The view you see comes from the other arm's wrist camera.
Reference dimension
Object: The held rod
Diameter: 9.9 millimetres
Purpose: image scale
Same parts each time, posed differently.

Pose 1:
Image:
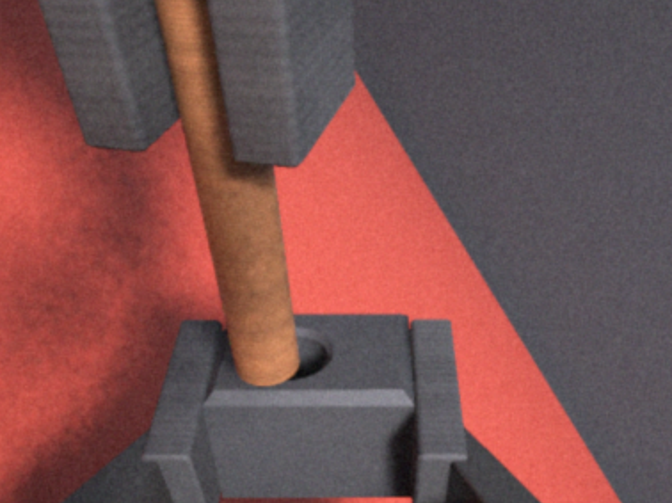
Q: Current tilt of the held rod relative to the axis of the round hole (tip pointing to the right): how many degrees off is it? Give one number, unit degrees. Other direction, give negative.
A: 2
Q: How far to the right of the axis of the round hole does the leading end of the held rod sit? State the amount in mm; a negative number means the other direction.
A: -4.2
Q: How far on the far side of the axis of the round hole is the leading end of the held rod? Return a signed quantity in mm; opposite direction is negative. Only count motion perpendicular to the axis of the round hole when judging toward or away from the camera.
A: -10.0
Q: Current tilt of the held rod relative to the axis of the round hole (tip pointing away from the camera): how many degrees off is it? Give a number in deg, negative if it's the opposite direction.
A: 4
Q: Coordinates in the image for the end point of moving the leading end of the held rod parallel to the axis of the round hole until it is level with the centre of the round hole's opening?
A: (271, 393)
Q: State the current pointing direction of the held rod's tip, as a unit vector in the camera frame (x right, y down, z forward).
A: [0.02, 0.73, 0.68]

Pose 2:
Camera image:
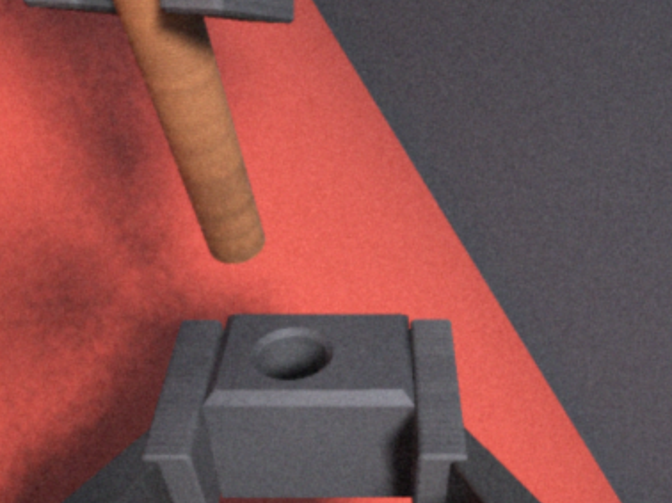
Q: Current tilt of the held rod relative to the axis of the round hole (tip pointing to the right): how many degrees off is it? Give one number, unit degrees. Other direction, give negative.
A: 7
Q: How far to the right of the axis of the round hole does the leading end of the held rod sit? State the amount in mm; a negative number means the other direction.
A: -7.0
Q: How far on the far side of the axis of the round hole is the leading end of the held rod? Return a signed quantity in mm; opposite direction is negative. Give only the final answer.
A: 12.5
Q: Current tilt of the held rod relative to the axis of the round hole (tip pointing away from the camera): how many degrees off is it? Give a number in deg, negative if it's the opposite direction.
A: 15
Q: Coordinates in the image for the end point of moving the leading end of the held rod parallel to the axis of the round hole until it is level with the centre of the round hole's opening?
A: (248, 316)
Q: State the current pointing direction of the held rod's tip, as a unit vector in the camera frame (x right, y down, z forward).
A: [0.07, 0.57, 0.82]

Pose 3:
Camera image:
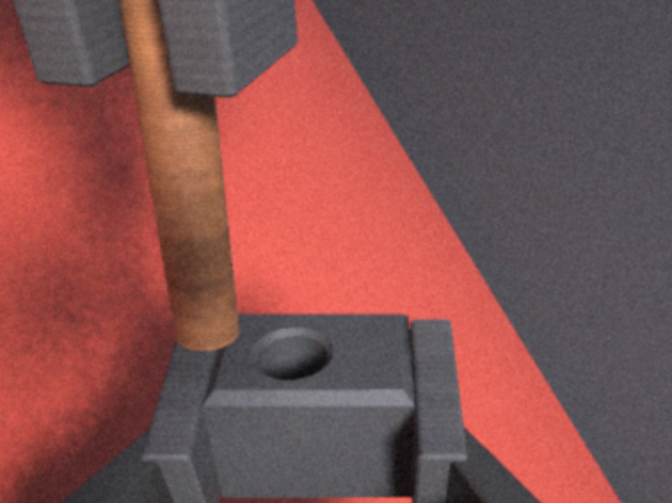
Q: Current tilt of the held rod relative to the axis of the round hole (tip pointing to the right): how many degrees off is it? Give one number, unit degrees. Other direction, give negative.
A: -3
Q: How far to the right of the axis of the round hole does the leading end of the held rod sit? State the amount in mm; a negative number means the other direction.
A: -13.2
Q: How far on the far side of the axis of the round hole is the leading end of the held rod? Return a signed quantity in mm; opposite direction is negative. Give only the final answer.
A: -4.5
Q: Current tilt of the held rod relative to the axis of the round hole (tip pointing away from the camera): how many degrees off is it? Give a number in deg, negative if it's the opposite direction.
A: -5
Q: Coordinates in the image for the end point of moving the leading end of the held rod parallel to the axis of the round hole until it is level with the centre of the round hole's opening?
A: (217, 380)
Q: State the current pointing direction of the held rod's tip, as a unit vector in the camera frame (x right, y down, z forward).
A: [-0.02, 0.83, 0.55]

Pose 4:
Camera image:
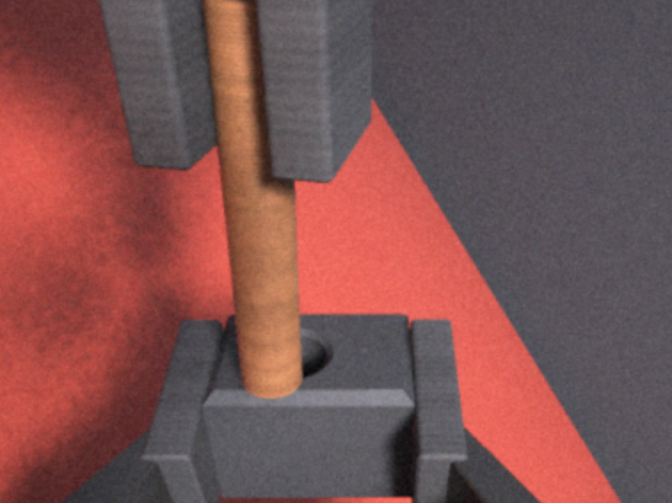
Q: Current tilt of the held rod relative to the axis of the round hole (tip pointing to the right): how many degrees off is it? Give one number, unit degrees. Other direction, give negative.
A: -3
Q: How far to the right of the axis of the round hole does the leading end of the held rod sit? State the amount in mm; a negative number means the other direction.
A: -3.9
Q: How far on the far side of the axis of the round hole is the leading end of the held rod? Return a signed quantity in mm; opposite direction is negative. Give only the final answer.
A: -6.7
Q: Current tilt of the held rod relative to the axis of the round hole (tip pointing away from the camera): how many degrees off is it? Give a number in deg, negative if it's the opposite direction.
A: -1
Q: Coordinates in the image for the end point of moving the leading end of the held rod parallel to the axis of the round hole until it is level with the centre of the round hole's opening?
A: (272, 380)
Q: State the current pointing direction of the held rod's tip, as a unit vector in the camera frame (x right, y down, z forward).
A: [-0.03, 0.79, 0.61]
